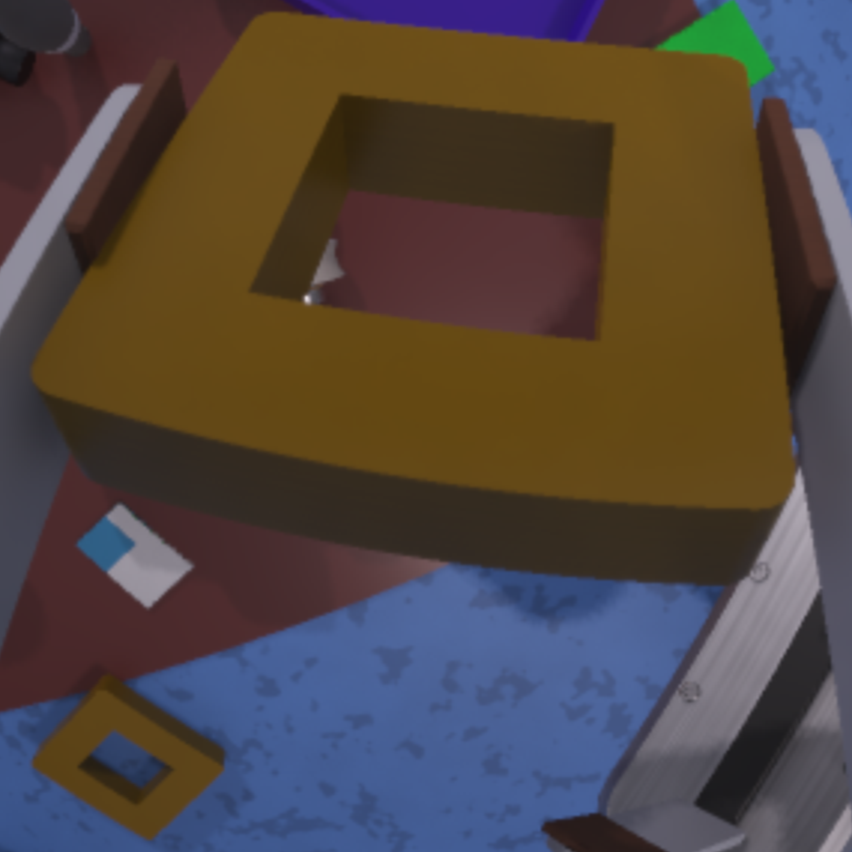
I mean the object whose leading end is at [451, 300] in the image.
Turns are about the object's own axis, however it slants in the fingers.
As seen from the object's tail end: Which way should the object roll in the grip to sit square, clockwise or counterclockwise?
counterclockwise
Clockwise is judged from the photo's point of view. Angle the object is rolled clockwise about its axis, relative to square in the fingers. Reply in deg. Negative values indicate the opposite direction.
5
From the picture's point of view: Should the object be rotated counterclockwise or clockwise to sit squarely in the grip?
counterclockwise
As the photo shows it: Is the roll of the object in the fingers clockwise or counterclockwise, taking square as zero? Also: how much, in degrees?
5 deg clockwise
